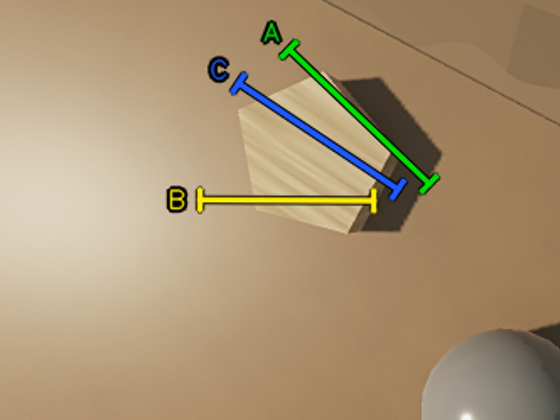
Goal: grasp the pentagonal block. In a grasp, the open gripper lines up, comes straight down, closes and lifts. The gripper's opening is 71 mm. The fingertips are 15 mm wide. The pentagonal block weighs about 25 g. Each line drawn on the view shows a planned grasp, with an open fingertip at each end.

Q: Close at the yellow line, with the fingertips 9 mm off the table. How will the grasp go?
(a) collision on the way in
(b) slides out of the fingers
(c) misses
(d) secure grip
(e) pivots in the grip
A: a
